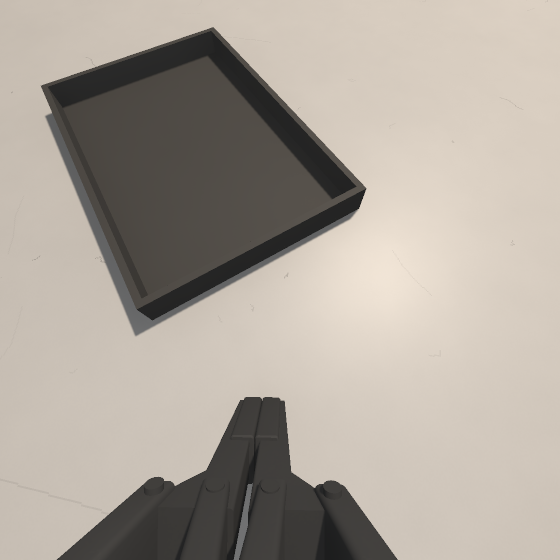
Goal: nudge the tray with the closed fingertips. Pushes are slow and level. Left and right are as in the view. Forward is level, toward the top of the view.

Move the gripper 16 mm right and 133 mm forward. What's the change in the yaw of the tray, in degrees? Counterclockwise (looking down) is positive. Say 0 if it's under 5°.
18
